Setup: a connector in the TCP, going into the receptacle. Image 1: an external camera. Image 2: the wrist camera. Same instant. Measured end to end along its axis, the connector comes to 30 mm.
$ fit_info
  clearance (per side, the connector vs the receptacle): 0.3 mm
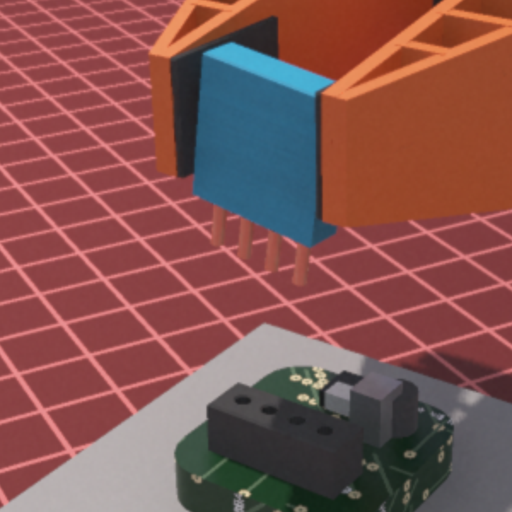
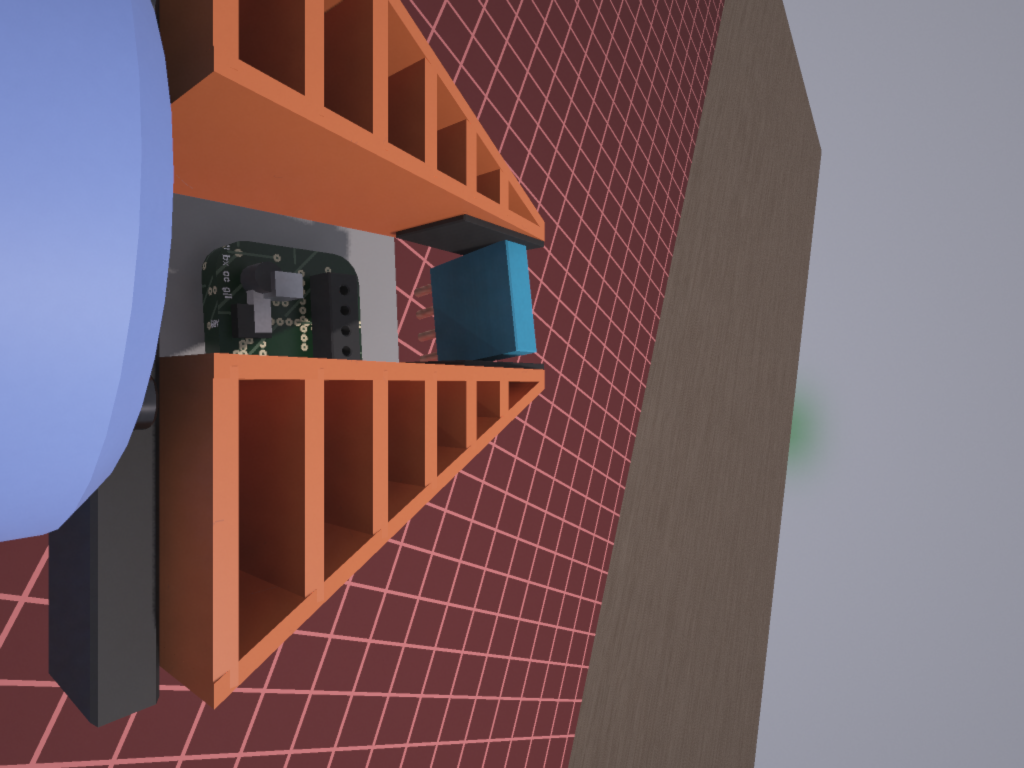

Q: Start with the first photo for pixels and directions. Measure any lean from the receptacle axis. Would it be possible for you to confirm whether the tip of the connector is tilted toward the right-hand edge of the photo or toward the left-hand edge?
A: It is tilted toward the left-hand edge.
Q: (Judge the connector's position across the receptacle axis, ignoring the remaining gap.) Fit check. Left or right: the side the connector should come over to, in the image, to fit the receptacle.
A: Right
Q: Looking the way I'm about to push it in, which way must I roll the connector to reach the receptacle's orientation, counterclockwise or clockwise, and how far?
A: Counterclockwise, 3°.
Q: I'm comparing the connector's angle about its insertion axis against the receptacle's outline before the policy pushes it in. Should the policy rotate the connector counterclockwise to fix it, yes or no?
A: Yes.
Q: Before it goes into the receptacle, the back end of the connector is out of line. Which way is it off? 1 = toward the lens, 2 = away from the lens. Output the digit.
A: 1
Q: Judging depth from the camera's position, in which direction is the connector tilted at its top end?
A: Toward the camera's position
